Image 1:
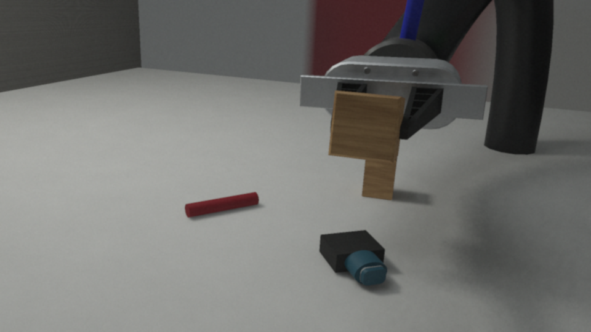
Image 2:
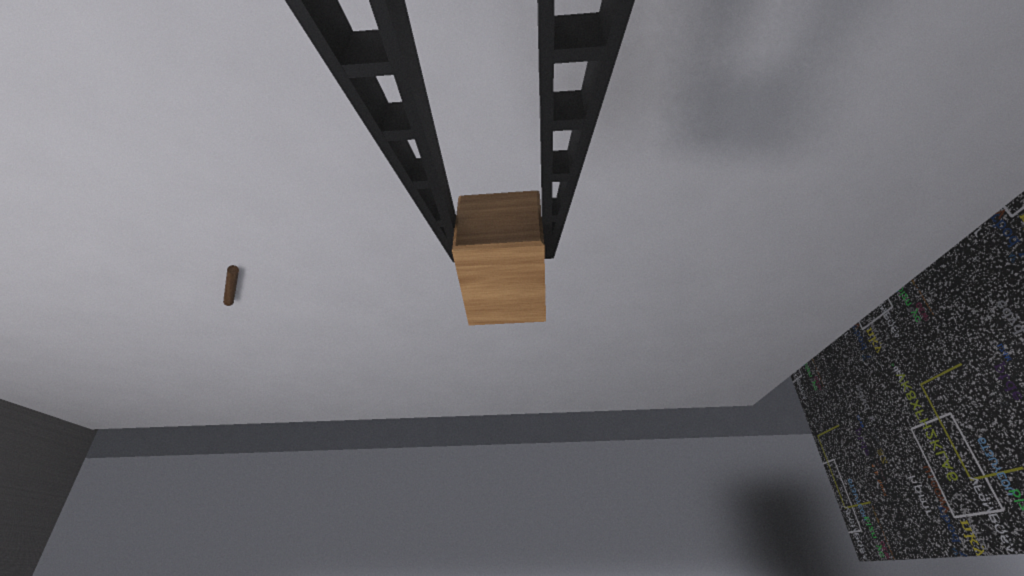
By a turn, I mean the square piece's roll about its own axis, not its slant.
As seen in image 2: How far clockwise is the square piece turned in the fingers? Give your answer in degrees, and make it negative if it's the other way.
-2

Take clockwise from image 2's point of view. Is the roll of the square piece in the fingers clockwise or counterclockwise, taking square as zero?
counterclockwise
